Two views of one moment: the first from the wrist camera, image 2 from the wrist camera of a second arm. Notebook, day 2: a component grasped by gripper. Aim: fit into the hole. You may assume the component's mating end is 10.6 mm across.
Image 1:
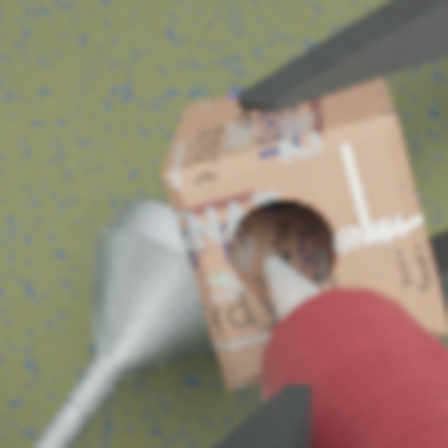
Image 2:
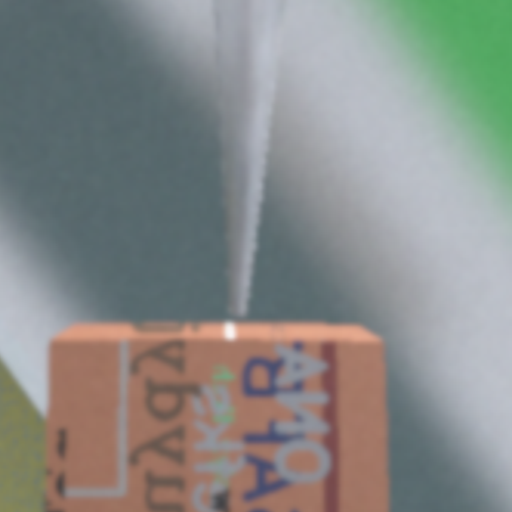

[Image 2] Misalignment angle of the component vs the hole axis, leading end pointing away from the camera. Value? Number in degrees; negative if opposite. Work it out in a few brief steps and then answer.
Leading end at (237, 315)
30 mm back along its center line: (245, 97)
If it were straight, that would be at (234, 113)
The difference has a component of 19.0 px toward the camera
At about 3.43 px/mm, that's 19.0 / 3.43 = 5.5 mm
Its tail end leans asin(5.5 / 30) = 11° that way, so its leading end points away from the camera
Final answer: 11
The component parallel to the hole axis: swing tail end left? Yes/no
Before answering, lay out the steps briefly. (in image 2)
Leading end at (237, 315)
30 mm back along its center line: (245, 97)
If it were straight, that would be at (234, 113)
The difference has a component of 11.2 px right
At about 7.31 px/mm, that's 11.2 / 7.31 = 1.5 mm
Its tail end leans asin(1.5 / 30) = 3° that way, so its leading end points left
Final answer: Yes
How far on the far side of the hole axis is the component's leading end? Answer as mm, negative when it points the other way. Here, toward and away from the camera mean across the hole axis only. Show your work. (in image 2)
Image 2: leading end at (237, 315), hole at (233, 364)
Image 1: leading end at (271, 264), hole at (283, 250)
Let g be the gap along the axis, d the offset away from image 2's camera, and s the offset to the right in image 2
s ≈ 0.6 mm
In image 2 it looks 6.5 mm out along the axis: 0.97 g - 0.24 d = 6.5
In image 1 it looks -1.7 mm across the axis (right is positive): -0.97 d - 0.23 s = -1.7
Solving: g = 7.1 mm, d = 1.6 mm
Final answer: 1.6
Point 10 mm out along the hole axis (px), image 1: (283, 272)
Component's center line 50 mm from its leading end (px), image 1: (343, 367)
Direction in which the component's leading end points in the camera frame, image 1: [-0.24, -0.29, 0.93]
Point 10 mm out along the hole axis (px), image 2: (232, 290)
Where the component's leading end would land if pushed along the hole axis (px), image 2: (237, 367)
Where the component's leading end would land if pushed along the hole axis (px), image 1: (272, 249)
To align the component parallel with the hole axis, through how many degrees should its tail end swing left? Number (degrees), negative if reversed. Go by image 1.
10
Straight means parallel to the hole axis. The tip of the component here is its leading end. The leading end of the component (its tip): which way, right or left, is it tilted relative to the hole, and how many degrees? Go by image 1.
Left, 10°
